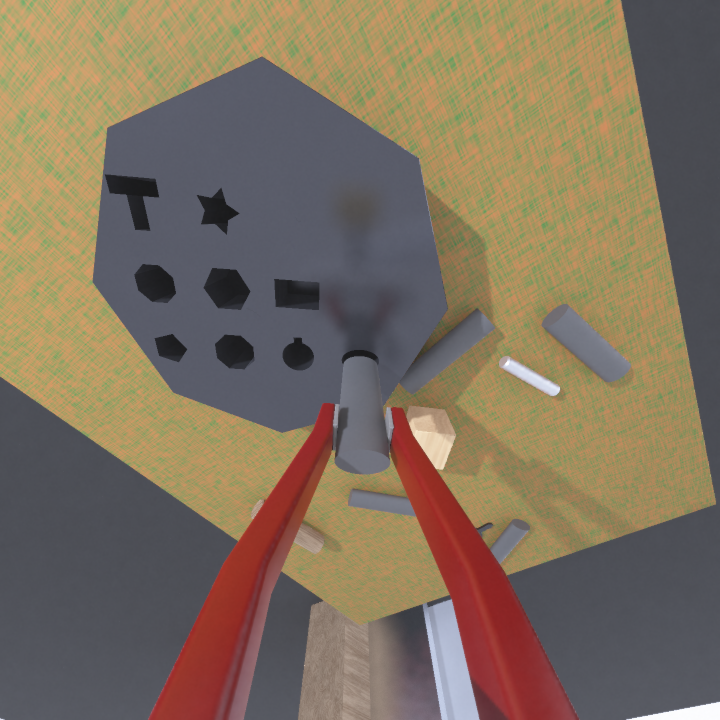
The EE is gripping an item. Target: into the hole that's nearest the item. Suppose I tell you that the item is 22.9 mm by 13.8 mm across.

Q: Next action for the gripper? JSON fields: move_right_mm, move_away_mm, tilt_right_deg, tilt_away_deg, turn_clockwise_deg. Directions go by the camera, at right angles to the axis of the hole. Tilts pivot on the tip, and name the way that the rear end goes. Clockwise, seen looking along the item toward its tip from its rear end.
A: {"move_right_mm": 0.0, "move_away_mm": 0.3, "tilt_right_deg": 0, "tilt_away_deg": 0, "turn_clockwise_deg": 0}
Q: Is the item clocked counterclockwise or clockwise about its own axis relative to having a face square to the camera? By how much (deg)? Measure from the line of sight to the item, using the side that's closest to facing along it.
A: clockwise, 5.6°
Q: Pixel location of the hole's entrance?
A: (360, 360)
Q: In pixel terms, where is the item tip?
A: (360, 365)
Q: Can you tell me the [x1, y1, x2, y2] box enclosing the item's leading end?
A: [343, 356, 377, 374]
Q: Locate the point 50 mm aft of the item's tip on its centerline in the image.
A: (361, 410)
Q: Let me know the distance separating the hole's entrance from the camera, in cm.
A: 20.1 cm
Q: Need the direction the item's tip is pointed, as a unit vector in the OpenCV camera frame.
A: [-0.01, -0.45, 0.89]
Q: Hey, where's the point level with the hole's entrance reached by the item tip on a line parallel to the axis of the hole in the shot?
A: (360, 360)
